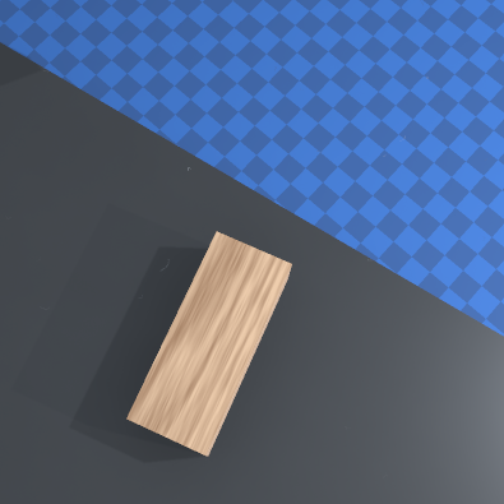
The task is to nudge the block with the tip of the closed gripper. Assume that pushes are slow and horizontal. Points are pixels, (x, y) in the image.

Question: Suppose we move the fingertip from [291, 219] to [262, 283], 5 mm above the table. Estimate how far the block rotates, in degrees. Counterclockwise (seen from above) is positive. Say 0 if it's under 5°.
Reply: 0
